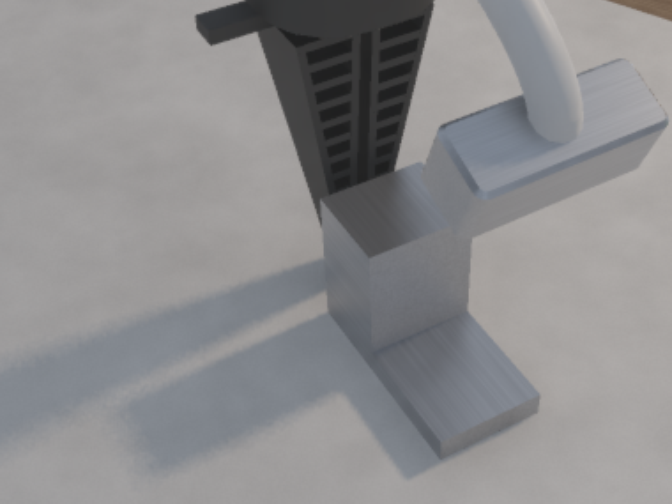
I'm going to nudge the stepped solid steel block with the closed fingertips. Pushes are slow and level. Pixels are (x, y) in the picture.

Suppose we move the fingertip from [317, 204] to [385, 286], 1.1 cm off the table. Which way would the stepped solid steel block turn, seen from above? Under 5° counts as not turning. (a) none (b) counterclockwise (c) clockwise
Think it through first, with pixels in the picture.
In the picture, it goes mostly down.
The center of mass is at [407, 288]. Projected to the push's height, it's at [407, 313].
The push's line passes through the center of mass.
Pushing down, through the center of mass, slides it with almost no turn.
Answer: a
